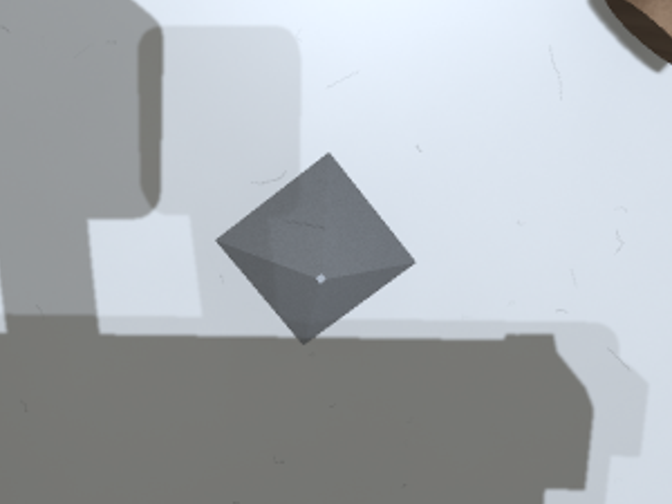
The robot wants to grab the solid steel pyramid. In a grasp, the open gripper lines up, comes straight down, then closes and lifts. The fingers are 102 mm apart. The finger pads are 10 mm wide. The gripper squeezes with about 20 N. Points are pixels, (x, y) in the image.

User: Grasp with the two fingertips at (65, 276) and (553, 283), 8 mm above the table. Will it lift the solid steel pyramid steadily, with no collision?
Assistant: No.
